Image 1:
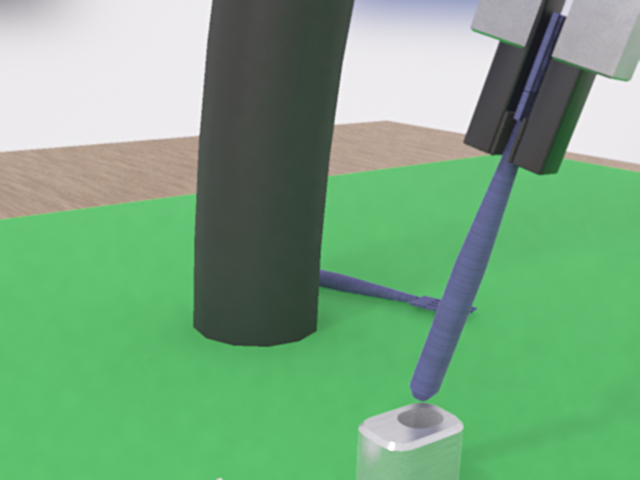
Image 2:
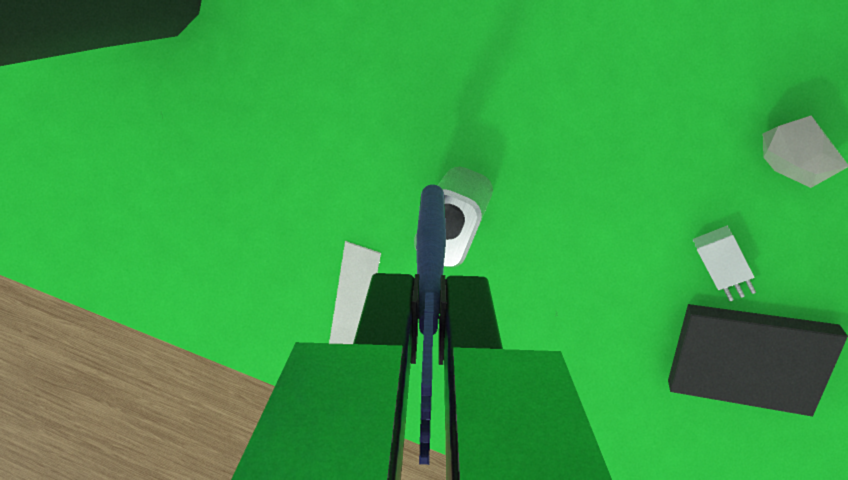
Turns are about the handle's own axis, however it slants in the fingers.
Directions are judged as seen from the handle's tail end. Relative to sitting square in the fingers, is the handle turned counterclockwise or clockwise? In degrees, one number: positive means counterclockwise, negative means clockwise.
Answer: 0
